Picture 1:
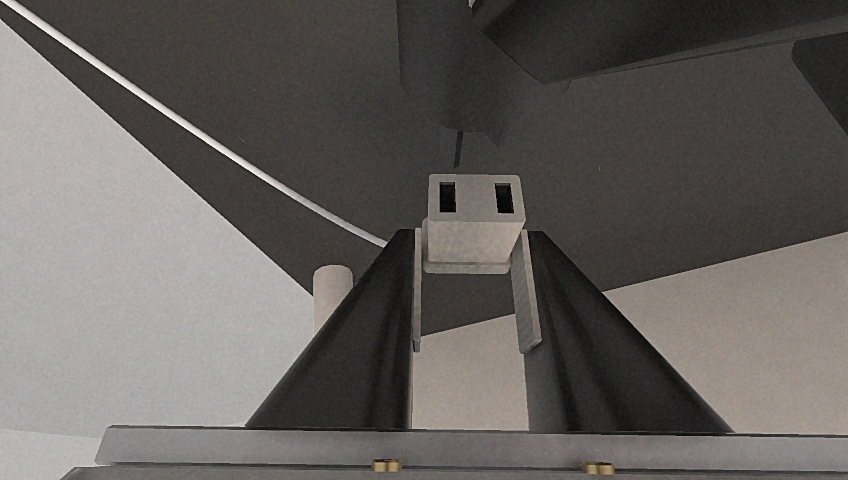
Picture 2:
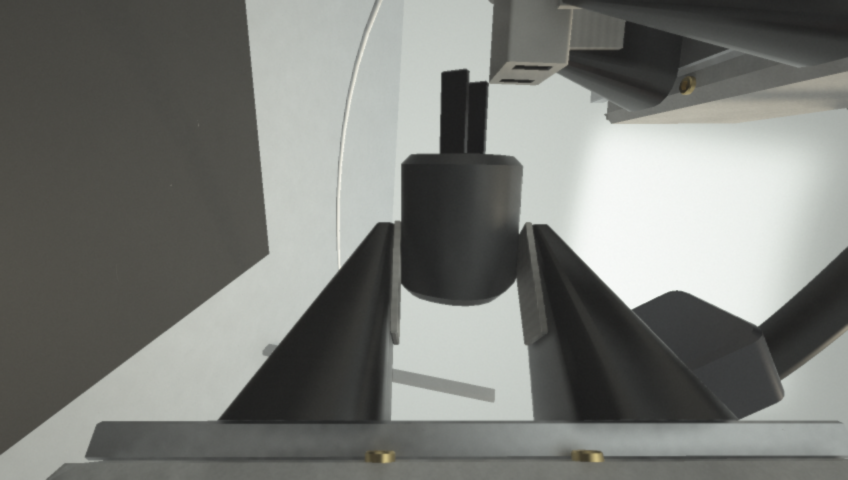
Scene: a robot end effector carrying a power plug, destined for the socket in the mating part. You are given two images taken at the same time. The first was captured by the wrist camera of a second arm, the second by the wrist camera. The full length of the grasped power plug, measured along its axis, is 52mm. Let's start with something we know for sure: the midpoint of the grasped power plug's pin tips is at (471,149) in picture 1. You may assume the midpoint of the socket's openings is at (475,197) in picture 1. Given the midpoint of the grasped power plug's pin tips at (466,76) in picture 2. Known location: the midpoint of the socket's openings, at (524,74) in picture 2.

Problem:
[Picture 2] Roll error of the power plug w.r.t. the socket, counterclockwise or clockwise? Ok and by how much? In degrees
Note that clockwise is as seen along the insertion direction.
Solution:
counterclockwise, 30°
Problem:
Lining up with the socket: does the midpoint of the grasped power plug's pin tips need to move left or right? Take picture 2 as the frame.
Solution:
right
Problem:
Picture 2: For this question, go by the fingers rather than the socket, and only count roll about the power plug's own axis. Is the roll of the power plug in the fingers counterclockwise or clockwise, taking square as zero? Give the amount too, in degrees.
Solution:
counterclockwise, 30°
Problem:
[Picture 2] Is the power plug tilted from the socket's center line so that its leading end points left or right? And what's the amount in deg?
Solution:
left, 1°
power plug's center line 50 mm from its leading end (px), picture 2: (459,278)
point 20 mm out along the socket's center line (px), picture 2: (517,161)
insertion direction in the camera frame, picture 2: [0.03, -0.98, -0.19]
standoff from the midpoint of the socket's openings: 0.7 mm
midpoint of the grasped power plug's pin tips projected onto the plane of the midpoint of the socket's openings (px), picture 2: (466,73)
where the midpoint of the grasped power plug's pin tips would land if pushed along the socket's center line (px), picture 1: (471,151)
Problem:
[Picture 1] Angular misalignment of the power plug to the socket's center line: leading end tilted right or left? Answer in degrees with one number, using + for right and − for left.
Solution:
0
